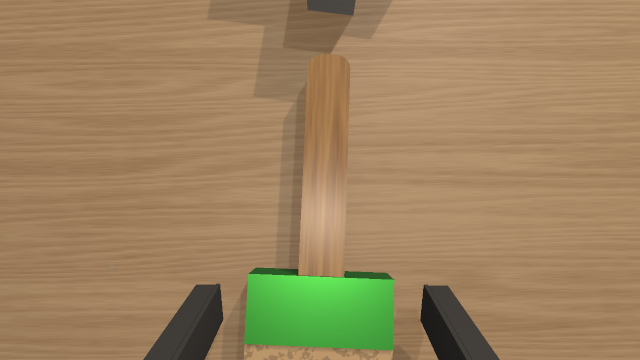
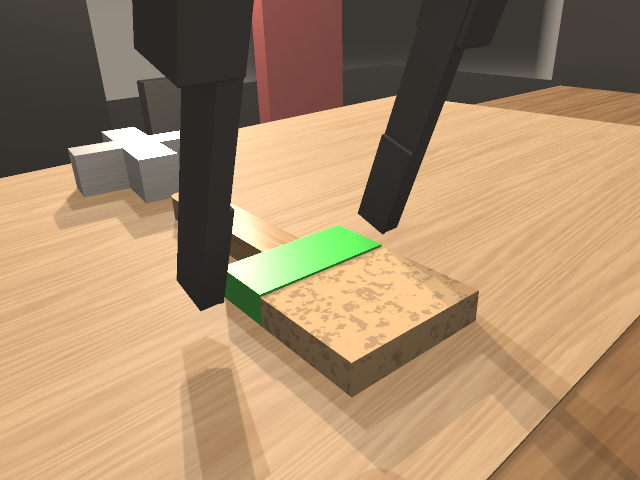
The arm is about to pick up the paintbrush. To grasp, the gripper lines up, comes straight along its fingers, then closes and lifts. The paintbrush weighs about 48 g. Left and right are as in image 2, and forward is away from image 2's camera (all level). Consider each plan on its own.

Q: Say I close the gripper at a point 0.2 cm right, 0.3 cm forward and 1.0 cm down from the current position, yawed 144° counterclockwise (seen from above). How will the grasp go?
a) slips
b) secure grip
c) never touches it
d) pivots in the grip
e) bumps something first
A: e

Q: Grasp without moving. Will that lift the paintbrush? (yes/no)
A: yes

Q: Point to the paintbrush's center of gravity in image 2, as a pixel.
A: (296, 266)

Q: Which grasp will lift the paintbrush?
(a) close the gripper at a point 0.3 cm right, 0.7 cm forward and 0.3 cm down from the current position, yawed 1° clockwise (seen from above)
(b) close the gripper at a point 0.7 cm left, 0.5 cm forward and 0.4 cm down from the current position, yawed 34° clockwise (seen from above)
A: (a)

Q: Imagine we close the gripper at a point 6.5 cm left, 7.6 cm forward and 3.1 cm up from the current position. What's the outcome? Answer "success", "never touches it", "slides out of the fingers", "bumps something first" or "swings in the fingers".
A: never touches it

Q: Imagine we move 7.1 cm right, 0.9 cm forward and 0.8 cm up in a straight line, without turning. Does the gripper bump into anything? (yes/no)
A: yes

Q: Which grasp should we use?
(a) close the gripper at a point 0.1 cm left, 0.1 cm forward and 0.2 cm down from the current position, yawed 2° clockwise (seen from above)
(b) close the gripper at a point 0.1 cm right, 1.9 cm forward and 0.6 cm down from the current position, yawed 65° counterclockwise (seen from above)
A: (a)

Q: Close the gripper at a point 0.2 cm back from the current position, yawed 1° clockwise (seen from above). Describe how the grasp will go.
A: It's held firmly, and lifts cleanly.

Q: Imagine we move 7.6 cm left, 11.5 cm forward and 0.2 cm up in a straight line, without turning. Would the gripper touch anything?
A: No

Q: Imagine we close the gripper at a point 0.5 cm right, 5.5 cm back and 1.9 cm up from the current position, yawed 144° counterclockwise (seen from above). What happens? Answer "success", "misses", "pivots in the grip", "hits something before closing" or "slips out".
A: misses

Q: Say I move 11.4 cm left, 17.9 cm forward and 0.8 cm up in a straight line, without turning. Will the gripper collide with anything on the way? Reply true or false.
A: true

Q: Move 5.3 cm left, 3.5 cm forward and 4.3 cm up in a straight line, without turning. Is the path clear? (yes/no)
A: yes

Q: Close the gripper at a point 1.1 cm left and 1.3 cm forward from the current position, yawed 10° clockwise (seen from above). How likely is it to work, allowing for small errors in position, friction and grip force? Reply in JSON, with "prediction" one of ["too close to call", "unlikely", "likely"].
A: {"prediction": "too close to call"}
